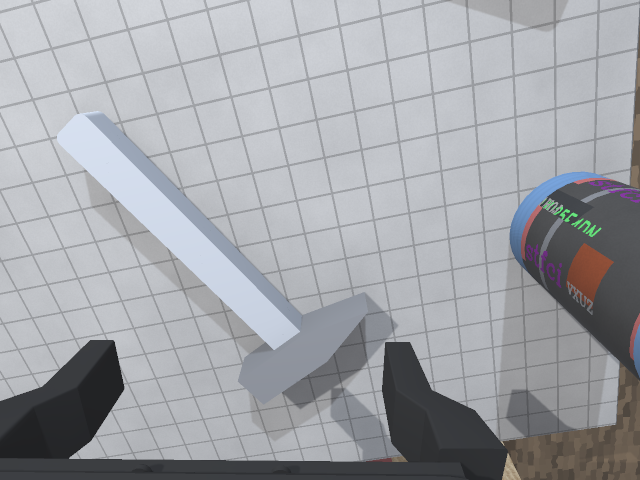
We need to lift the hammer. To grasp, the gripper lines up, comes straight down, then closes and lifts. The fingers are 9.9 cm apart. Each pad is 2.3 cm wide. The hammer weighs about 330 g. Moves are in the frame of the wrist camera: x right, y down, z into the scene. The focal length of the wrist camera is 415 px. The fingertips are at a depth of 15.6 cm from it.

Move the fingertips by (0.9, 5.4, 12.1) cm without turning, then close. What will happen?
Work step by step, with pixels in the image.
Open fingertips: (220, 392) and (369, 393)
Their height above the table: 0.5 cm
Way in: clear.
The fingers overlap it by 1.8 cm from their tips.
They only catch its edge, so the first finger pushes it aside.
Answer: A finger catches its edge, and pushes it aside.
